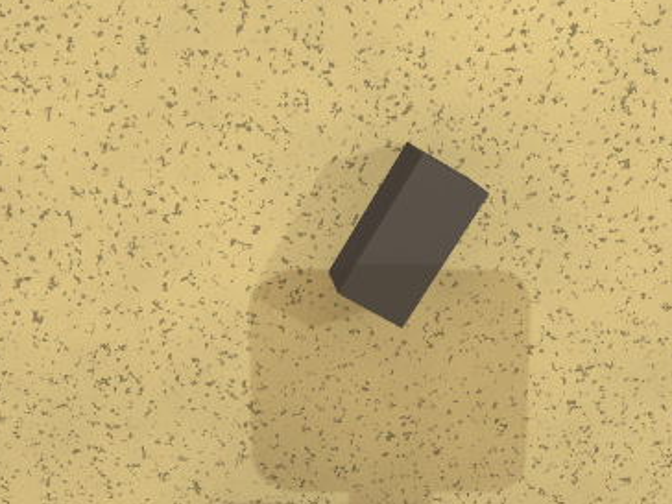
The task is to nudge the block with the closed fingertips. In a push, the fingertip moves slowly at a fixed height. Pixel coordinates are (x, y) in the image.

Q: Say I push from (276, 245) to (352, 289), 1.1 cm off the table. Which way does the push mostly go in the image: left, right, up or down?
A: right

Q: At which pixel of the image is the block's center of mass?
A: (404, 234)

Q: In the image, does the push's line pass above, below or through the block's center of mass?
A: Below it

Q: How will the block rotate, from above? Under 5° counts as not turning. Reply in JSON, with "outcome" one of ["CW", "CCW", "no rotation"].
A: {"outcome": "CCW"}
